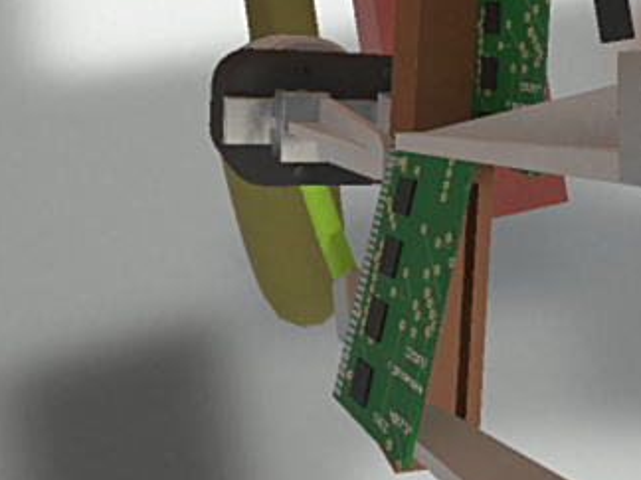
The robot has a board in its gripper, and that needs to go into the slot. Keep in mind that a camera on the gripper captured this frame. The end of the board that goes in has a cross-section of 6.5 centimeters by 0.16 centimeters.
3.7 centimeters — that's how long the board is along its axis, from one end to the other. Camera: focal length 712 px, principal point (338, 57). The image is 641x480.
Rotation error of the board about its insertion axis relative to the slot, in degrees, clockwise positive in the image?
+13.7
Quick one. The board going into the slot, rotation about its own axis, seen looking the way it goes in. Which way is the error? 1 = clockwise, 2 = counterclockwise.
1
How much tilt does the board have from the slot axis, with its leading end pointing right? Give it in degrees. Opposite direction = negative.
-6.3
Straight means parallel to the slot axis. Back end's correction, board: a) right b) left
b
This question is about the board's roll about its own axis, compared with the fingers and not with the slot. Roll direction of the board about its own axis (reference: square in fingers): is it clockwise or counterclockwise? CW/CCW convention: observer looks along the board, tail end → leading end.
clockwise
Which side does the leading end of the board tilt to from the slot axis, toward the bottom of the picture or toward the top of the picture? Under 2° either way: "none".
down
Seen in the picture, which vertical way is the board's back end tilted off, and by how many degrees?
Up, 4.6°
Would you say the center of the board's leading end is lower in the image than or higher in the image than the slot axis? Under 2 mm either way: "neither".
higher
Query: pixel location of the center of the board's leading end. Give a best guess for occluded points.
(366, 259)
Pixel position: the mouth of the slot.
(466, 307)
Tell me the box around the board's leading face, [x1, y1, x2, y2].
[333, 134, 398, 391]
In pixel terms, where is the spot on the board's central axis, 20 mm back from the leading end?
(404, 279)
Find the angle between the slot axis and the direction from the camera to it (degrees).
33.5
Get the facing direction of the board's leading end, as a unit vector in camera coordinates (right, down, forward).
[-0.38, 0.04, 0.92]
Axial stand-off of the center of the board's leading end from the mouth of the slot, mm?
5.4 mm
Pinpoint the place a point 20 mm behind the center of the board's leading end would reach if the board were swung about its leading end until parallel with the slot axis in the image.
(395, 288)
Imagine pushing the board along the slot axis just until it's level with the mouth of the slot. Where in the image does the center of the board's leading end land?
(360, 253)
